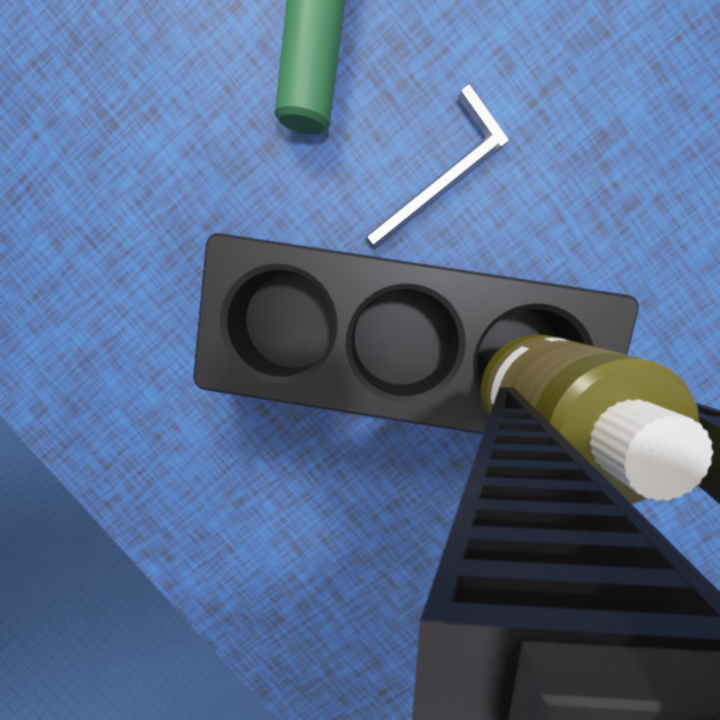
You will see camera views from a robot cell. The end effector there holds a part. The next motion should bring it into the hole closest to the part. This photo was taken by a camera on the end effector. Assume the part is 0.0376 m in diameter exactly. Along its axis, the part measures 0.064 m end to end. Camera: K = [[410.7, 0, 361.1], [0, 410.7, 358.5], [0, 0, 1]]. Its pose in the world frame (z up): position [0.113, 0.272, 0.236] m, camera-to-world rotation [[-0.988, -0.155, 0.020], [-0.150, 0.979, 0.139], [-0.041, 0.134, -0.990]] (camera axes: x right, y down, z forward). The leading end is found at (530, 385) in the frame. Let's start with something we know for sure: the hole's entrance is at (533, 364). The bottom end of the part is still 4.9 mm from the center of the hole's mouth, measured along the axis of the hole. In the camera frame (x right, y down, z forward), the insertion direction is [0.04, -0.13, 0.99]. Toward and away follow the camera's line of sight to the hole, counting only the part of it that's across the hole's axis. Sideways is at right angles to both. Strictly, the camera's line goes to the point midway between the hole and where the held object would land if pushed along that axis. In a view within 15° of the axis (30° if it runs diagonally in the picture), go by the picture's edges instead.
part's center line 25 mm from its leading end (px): (568, 405)
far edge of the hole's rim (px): (582, 386)
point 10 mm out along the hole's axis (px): (544, 368)
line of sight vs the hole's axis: 22 degrees
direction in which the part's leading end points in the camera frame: [-0.05, -0.17, 0.98]
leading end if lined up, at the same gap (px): (538, 366)
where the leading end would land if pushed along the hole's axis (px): (525, 383)
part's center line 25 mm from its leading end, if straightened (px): (561, 402)
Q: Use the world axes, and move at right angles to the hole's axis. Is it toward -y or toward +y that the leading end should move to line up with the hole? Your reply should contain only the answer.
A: -y
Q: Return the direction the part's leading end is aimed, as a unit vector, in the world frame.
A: [0.09, -0.03, -1.00]
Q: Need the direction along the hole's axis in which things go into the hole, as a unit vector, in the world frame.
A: [0.00, 0.00, -1.00]
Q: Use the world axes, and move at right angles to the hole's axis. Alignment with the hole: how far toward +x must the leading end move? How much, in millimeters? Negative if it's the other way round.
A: -1.4
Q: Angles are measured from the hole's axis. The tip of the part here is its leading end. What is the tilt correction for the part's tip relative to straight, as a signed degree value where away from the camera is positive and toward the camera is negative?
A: +5°
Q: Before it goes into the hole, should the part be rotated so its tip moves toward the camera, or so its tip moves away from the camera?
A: It should be rotated so its tip moves away from the camera.
